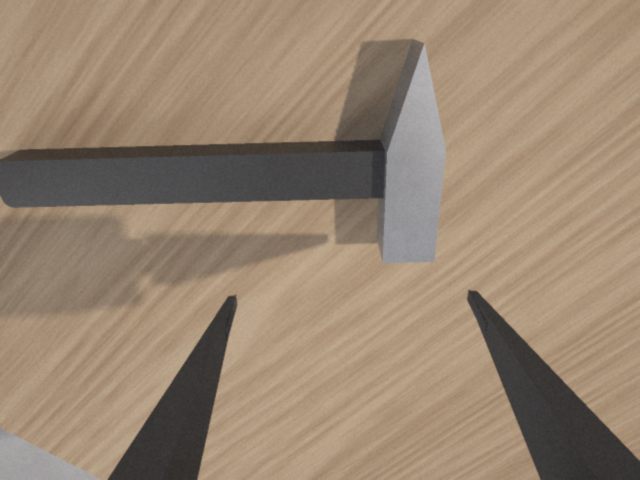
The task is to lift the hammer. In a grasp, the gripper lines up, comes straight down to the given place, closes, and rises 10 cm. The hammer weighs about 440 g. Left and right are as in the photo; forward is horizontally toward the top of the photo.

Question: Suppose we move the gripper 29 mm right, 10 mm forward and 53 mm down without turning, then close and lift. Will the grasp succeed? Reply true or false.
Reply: true
